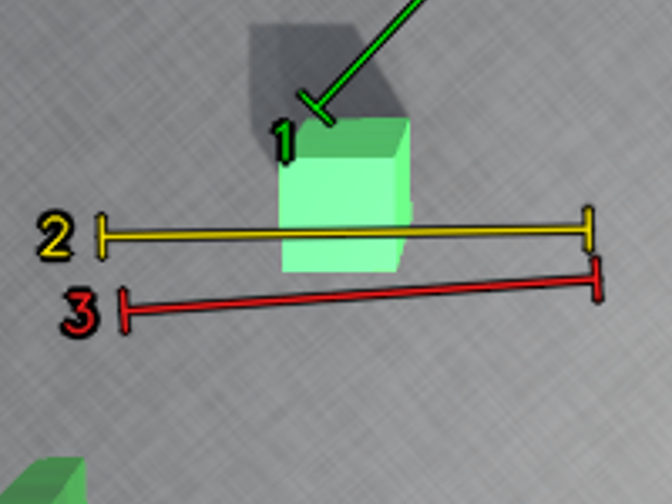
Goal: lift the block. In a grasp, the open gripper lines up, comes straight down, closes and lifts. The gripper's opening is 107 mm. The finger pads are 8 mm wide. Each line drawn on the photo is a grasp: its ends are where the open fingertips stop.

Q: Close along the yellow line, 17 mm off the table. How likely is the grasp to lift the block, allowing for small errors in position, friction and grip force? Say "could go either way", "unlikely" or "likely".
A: likely
